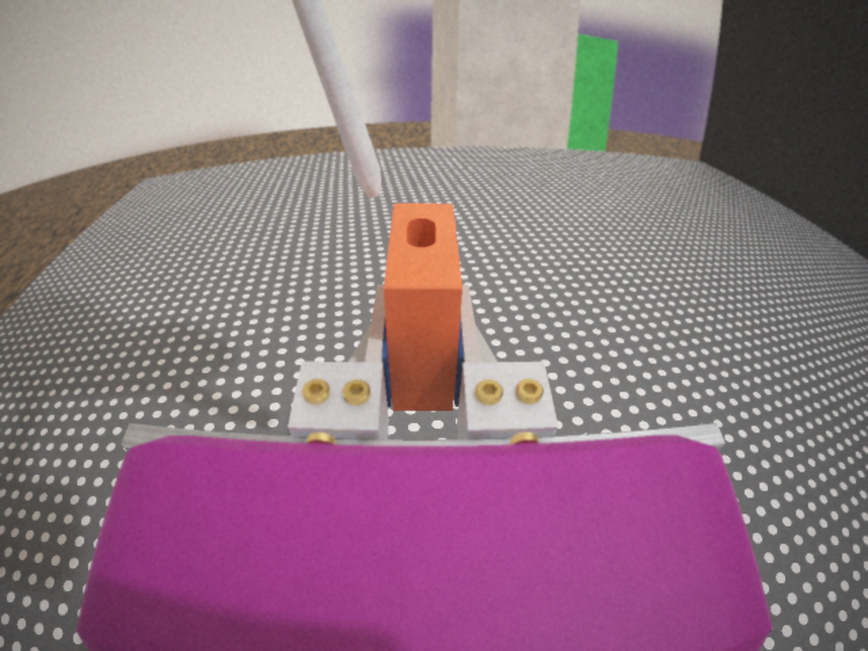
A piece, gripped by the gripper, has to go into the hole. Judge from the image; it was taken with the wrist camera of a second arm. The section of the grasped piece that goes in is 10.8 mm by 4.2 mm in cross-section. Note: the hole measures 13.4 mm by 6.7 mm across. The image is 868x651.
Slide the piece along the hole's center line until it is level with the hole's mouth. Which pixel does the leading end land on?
(376, 221)

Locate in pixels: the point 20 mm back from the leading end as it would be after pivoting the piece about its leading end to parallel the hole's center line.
(371, 110)

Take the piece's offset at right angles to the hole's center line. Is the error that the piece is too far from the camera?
Yes

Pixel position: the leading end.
(375, 192)

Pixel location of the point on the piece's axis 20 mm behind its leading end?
(347, 112)

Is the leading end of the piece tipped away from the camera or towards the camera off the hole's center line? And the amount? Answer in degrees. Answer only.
5° towards

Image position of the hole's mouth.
(421, 232)

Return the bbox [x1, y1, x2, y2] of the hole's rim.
[406, 218, 436, 247]

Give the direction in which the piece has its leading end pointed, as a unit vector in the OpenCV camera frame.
[0.26, 0.75, 0.60]

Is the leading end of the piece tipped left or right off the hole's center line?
right

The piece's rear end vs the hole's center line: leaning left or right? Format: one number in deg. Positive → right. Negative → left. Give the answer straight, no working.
-16

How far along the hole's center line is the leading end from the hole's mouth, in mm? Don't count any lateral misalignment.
8 mm

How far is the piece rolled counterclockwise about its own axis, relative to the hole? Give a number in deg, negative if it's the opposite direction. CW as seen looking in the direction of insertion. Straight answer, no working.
-2
